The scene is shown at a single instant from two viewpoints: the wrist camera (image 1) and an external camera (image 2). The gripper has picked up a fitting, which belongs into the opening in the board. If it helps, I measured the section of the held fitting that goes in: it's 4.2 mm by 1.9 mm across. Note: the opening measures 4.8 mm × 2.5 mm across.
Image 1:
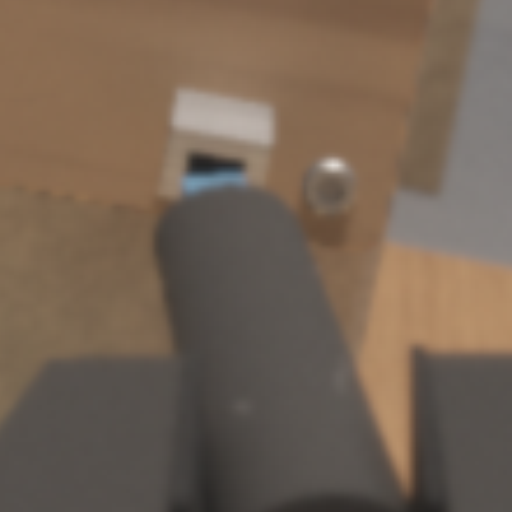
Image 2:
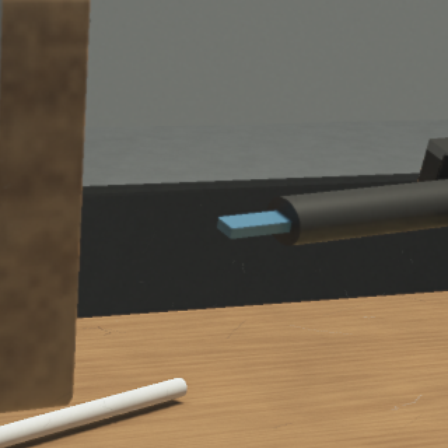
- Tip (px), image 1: [212, 188]
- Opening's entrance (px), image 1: [215, 170]
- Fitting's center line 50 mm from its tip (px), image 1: [298, 478]
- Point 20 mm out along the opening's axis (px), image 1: [208, 244]
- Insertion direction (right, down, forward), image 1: [0.00, -0.09, 1.00]
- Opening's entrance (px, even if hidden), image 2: [62, 277]
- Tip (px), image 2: [224, 228]
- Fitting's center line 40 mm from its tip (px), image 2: [417, 206]
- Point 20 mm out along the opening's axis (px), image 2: [179, 268]
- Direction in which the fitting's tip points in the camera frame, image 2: [-0.81, 0.07, -0.58]
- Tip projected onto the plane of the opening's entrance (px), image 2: [65, 238]
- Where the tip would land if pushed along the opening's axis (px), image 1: [220, 93]
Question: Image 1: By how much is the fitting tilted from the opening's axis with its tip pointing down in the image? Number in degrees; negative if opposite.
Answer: -1
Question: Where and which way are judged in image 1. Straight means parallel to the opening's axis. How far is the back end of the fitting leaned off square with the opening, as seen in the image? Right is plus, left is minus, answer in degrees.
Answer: 6°
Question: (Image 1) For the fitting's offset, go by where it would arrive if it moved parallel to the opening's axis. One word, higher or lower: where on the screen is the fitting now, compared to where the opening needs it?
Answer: higher
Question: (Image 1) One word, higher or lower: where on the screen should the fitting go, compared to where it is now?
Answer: lower
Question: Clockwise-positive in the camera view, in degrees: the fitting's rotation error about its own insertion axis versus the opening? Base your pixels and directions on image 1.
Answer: -12°
